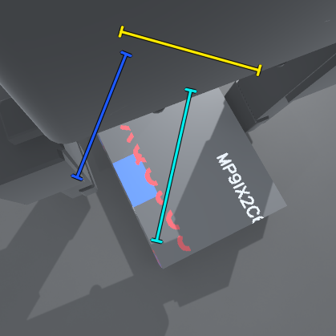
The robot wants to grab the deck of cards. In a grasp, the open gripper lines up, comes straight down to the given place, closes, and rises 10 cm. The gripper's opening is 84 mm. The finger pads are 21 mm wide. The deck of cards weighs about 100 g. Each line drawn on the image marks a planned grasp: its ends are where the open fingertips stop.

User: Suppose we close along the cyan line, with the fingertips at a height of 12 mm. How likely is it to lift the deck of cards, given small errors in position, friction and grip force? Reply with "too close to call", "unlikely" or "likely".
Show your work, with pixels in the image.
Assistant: Open fingertips: (156, 240) and (190, 90)
Way in: a finger hits the deck of cards at (157, 257).
Answer: unlikely
